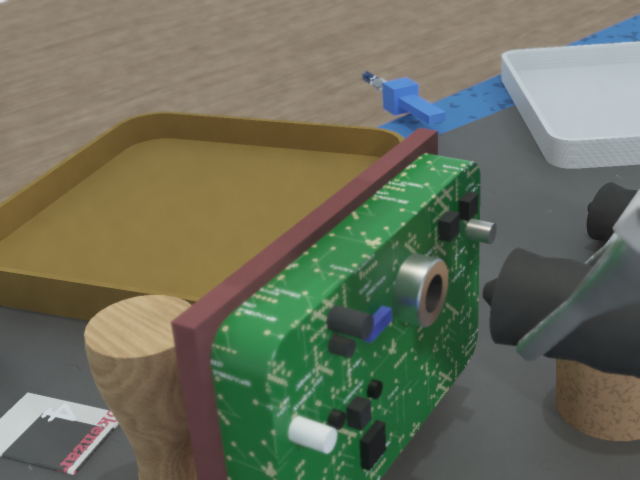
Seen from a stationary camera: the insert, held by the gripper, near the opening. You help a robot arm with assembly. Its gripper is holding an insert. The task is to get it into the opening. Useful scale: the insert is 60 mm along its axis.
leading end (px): [485, 290]
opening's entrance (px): [434, 293]
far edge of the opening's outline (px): [441, 295]
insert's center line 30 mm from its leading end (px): [619, 322]
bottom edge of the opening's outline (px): [429, 313]
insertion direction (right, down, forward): [-0.85, -0.20, 0.49]
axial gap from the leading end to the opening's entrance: 11 mm
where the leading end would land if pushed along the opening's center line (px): [439, 279]
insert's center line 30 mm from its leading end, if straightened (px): [619, 322]
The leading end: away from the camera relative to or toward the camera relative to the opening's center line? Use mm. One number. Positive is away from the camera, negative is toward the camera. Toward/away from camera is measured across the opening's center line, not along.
1
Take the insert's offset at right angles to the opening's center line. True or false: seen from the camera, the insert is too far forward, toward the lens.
False
